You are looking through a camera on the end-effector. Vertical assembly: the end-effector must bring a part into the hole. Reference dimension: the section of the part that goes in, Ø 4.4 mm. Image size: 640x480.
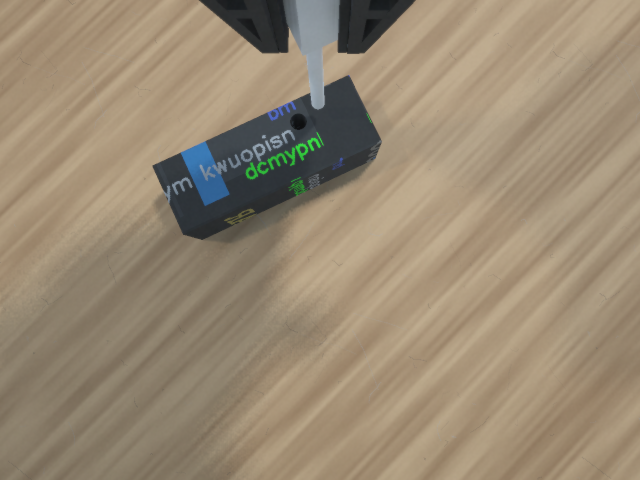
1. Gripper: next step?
Shift the part 0.008 m left and 0.002 m to the near side. Then guide it straight in.
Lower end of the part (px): [318, 103]
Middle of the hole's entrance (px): [298, 121]
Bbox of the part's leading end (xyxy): [311, 96, 324, 109]
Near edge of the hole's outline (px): [299, 129]
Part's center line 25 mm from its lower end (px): [315, 66]
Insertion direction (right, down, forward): [0.01, 0.08, 1.00]
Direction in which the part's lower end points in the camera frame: [0.01, 0.08, 1.00]
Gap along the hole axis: 0.009 m
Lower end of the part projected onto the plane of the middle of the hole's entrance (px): [318, 112]
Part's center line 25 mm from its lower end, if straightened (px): [315, 66]
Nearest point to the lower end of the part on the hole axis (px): [296, 112]
